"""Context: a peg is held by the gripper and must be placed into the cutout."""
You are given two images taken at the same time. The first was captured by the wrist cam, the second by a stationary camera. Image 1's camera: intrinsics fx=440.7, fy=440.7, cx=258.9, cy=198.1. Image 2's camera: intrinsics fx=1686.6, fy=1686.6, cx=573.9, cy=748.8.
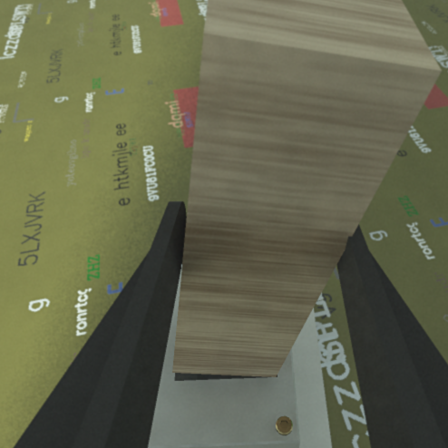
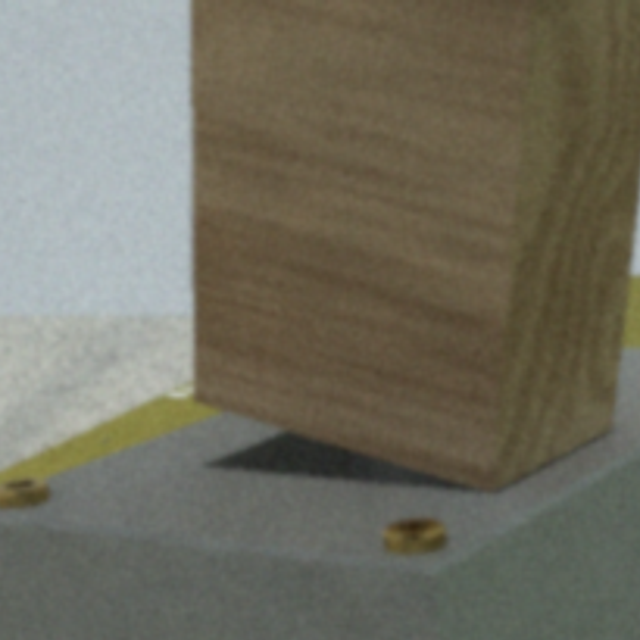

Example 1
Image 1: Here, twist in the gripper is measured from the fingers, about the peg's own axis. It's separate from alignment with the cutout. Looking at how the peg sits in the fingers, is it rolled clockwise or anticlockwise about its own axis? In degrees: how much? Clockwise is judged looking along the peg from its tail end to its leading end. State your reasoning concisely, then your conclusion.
Across its leading end, its midline runs from (176, 337) to (274, 342)
Square in the fingers, that would run from (176, 336) to (274, 344)
So it's rolled about 1° anticlockwise
Answer: 1 degree anticlockwise
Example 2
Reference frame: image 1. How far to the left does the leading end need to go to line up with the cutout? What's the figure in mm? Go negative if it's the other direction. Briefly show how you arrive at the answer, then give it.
Leading end at (226, 340), cutout at (226, 344)
Gap along the axis ≈ 3.9 mm
Pushed straight in, it lands at (226, 344)
Its miss has a component of 0.1 px to the left
Scale that way ≈ 2.4 px/mm
Offset = 0.1 / 2.4 = 0.0 mm
Answer: 0.0
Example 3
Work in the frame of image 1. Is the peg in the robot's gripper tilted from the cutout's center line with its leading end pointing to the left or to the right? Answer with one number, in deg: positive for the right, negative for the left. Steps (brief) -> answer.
Leading end at (226, 340)
50 mm back along its center line: (244, 273)
If it were straight, that would be at (216, 272)
The difference has a component of 27.5 px to the right
At about 3.04 px/mm, that's 27.5 / 3.04 = 9.0 mm
Its tail end leans asin(9.0 / 50) = 10° that way, so its leading end points to the left
Answer: -10
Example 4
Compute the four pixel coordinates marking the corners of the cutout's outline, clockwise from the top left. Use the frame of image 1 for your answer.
(180, 314), (273, 311), (277, 377), (174, 381)
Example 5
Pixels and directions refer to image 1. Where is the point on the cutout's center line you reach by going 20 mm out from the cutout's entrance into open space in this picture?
(223, 321)
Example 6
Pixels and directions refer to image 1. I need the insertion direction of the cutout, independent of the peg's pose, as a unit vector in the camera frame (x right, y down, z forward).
[0.01, 0.68, 0.73]
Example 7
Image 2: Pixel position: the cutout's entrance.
(410, 447)
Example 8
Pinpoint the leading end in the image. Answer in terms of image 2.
(406, 415)
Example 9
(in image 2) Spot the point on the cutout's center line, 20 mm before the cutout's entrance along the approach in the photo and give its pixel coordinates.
(393, 277)
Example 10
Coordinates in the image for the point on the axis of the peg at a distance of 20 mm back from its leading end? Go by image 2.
(416, 245)
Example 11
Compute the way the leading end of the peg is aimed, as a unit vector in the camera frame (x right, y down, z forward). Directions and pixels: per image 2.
[-0.10, 0.86, 0.49]
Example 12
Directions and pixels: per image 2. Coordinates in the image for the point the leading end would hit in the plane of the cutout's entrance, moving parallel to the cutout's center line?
(410, 447)
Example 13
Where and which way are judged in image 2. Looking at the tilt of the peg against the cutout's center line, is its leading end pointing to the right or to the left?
left
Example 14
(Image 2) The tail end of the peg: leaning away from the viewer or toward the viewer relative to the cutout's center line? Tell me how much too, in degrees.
6 degrees toward
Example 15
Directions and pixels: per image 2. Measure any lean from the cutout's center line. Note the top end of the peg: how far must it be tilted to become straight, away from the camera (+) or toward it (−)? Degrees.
6°
